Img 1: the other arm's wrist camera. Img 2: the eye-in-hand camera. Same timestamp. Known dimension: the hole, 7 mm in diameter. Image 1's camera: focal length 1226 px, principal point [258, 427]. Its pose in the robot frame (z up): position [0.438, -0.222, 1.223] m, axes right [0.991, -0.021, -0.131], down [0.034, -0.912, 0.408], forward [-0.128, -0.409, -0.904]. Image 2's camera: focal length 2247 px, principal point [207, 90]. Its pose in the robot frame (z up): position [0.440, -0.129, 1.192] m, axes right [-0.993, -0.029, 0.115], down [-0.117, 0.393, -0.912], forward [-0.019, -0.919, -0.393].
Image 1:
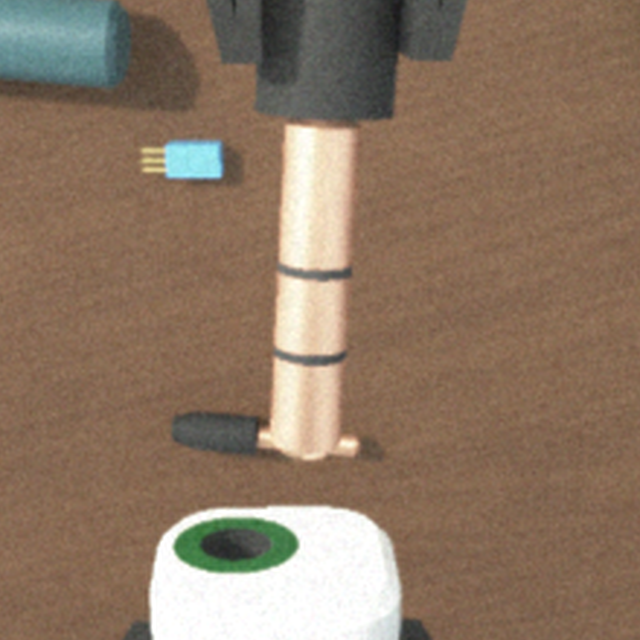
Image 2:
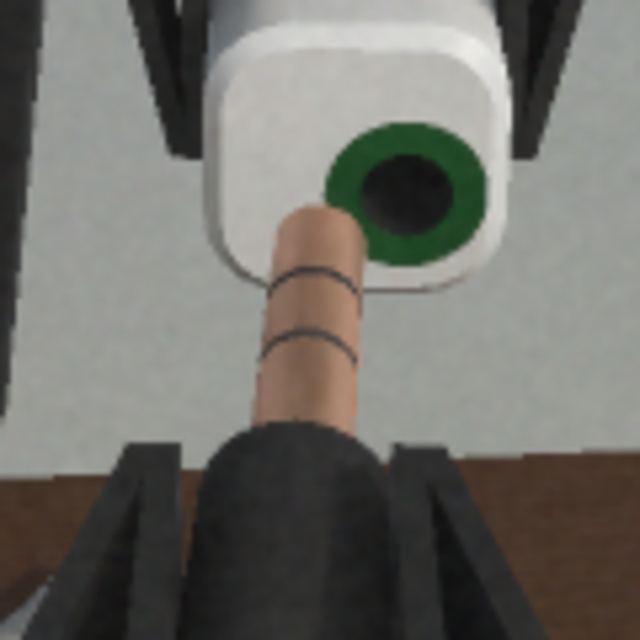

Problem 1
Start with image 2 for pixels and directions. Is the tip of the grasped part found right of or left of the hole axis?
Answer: Left
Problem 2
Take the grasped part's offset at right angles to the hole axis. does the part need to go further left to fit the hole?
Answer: no
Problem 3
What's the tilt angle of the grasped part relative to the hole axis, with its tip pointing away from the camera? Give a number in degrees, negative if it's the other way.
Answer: -1
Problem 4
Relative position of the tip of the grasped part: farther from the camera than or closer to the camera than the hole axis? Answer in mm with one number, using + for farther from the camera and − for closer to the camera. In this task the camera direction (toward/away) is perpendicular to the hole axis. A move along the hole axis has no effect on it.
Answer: -2.9
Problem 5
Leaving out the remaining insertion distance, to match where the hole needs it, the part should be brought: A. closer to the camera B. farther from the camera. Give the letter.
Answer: B
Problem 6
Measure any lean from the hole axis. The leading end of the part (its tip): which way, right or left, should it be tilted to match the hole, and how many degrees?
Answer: Left, 3°
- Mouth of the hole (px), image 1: [235, 544]
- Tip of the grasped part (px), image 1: [304, 450]
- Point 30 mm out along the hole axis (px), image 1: [228, 237]
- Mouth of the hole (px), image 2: [406, 195]
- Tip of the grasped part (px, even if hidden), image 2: [320, 237]
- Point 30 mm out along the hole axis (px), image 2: [428, 421]
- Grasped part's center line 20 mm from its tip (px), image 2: [305, 402]
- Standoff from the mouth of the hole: 10.8 mm
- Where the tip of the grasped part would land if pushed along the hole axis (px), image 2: [318, 166]
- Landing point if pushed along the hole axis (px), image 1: [304, 555]
